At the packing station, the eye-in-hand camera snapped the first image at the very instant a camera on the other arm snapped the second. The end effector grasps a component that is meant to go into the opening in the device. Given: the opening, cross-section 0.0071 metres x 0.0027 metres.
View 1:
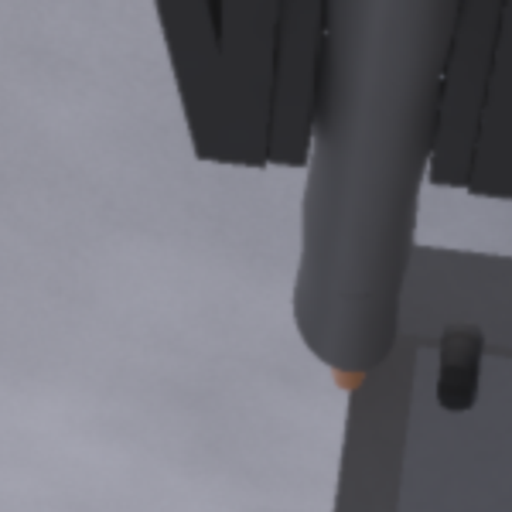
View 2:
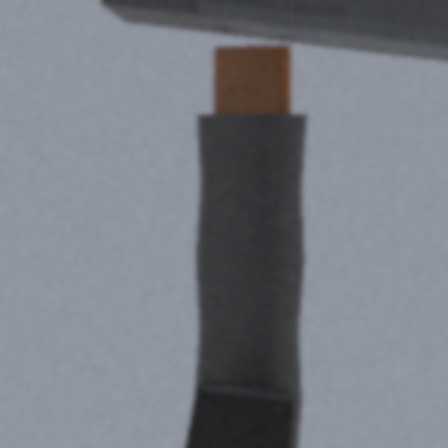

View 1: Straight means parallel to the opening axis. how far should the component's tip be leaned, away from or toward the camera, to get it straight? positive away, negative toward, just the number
-7°

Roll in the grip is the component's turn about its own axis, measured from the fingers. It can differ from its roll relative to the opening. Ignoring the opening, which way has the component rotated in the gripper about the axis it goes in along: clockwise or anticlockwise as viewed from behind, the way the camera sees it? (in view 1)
anticlockwise

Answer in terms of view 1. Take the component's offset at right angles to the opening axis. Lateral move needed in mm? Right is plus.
8 mm

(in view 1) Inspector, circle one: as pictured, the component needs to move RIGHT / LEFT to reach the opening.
Right

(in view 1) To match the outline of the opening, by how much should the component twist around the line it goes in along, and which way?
Clockwise, 22°.

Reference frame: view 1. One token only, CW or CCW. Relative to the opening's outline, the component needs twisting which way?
CW

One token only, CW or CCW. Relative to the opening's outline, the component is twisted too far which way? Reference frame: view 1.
CCW
